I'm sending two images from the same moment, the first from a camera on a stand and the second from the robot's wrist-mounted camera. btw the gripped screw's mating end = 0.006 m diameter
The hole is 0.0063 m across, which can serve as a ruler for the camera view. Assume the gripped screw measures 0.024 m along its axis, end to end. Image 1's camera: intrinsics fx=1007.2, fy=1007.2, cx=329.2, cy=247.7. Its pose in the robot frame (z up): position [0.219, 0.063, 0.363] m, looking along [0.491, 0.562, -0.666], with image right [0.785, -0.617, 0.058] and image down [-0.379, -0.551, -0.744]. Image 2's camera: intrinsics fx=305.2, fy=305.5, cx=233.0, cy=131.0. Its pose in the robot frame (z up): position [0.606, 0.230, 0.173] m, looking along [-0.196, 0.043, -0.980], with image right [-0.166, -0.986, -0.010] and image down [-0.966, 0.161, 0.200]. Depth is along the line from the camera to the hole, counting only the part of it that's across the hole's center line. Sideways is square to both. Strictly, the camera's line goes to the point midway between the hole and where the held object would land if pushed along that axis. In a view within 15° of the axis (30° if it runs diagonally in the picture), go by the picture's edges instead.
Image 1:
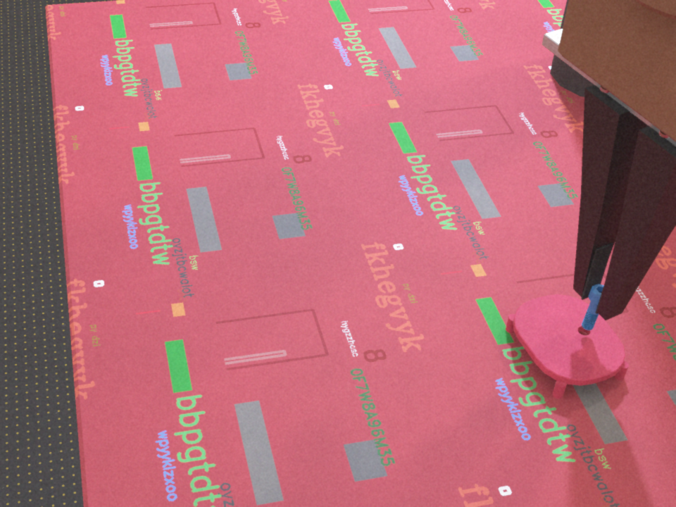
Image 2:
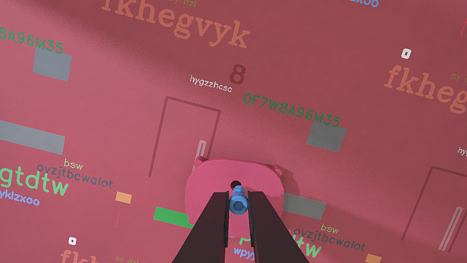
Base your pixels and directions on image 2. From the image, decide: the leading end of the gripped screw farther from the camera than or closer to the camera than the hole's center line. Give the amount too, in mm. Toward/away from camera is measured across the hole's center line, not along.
Farther, 0.8 mm
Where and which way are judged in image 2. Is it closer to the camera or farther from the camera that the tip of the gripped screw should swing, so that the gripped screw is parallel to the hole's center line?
Closer
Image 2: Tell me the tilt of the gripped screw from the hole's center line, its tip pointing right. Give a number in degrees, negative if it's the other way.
1
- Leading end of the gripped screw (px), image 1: [587, 326]
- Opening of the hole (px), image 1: [584, 330]
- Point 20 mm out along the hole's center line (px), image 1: [593, 301]
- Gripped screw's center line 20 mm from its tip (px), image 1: [599, 295]
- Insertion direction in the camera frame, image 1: [-0.06, 0.74, 0.67]
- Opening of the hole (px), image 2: [235, 185]
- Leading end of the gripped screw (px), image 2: [238, 190]
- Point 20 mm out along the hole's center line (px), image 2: [235, 200]
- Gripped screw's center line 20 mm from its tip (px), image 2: [238, 203]
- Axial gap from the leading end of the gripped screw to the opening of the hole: 5.0 mm
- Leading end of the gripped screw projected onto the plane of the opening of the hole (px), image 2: [238, 187]
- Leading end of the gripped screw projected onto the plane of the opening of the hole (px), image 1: [584, 333]
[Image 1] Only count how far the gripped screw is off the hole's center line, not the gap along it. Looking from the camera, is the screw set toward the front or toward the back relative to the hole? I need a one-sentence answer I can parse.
It is set toward the front.
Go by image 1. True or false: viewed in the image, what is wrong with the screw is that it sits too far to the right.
True
